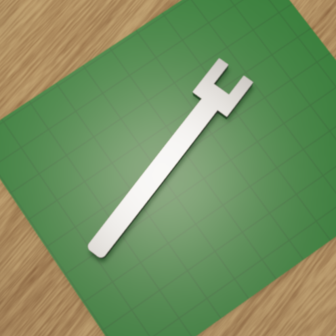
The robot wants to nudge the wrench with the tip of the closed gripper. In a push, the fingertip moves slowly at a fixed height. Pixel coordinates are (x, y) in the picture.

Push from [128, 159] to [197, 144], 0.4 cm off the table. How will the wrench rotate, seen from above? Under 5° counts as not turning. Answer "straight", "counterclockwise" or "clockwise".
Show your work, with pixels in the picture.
In the picture, it goes mostly right.
The center of mass is at [173, 152].
The push's line passes through the center of mass.
Pushing right, through the center of mass, slides it with almost no turn.
Answer: straight
